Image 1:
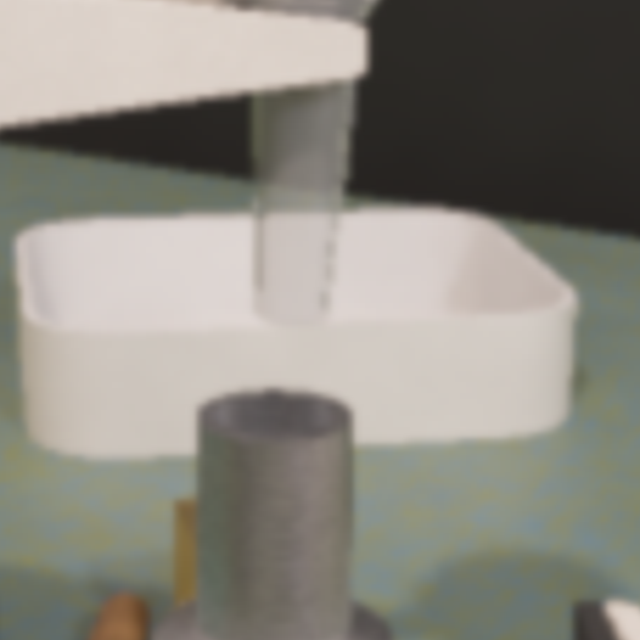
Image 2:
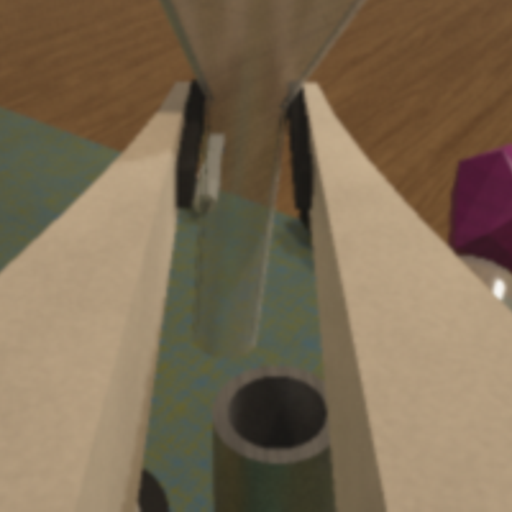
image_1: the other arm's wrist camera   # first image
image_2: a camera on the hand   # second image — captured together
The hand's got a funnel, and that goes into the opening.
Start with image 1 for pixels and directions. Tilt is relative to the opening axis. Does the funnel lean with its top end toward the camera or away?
toward
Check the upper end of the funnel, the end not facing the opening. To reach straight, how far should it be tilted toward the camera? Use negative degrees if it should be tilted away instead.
-5.4°
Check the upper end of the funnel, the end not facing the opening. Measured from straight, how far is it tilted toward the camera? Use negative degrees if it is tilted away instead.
5.4°
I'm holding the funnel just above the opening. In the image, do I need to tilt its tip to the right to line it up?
Yes
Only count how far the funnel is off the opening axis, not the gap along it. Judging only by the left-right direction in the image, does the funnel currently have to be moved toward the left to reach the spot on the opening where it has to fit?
Yes
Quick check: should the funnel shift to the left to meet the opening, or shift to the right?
It should shift to the left.
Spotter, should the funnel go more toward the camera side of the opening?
Yes
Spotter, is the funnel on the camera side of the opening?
No
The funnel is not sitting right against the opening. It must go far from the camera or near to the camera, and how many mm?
Near to the camera, by 9.0 mm.
